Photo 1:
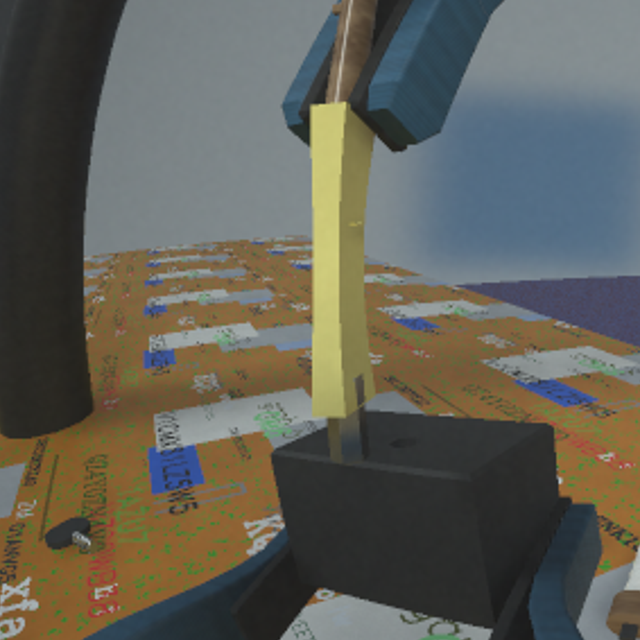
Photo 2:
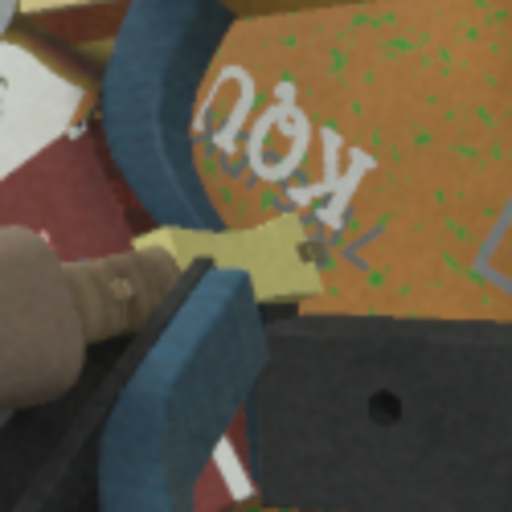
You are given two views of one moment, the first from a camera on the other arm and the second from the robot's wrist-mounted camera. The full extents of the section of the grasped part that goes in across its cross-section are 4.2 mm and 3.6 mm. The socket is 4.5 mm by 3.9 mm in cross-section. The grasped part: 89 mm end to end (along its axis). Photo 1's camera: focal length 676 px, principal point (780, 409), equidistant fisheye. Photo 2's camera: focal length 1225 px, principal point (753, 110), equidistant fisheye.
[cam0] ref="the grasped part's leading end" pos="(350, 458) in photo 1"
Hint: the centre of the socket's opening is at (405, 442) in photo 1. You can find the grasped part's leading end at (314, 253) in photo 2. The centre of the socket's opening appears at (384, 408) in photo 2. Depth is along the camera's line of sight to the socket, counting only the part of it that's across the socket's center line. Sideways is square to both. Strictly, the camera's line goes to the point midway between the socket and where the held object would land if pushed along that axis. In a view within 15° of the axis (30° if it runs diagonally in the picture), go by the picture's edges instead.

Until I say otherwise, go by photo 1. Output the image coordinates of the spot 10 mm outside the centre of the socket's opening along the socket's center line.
(396, 364)
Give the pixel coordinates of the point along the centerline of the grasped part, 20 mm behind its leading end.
(339, 255)
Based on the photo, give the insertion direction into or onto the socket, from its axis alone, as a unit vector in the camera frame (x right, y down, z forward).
[-0.02, 0.96, 0.26]
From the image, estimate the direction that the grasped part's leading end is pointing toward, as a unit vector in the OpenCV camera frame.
[-0.06, 0.97, 0.24]
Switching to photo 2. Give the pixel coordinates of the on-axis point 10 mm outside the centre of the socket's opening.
(358, 425)
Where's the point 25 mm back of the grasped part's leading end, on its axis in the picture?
(212, 274)
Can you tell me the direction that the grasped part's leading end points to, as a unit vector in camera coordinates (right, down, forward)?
[0.02, 0.03, 1.00]
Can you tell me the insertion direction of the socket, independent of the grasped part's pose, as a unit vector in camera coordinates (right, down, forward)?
[-0.02, 0.06, 1.00]
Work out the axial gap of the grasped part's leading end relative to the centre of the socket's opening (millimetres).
4.2
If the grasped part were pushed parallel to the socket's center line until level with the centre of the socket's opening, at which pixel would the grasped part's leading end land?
(326, 251)
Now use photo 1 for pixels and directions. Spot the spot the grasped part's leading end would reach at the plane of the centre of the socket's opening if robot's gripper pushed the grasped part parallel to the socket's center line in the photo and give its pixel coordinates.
(357, 498)
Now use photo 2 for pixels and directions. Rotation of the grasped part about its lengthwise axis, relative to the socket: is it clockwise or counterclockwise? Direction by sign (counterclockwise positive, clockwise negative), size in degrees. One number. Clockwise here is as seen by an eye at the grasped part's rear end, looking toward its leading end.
21
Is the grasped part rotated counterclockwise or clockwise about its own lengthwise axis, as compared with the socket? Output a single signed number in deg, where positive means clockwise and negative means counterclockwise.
-21
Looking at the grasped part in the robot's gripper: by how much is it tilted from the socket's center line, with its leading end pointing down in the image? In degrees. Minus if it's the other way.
-1
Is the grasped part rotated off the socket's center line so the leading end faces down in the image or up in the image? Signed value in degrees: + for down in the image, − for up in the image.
-1
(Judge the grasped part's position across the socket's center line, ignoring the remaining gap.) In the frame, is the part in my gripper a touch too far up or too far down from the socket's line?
up
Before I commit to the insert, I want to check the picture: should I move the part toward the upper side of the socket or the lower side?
Move it toward the lower side in the picture.
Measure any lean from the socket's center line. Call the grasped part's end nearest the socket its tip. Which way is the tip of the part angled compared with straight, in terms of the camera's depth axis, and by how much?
Toward the camera, 3°
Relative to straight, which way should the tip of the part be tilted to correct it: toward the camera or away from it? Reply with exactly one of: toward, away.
away
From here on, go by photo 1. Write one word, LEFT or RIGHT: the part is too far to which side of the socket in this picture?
LEFT
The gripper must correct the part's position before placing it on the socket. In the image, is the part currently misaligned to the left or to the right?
To the left
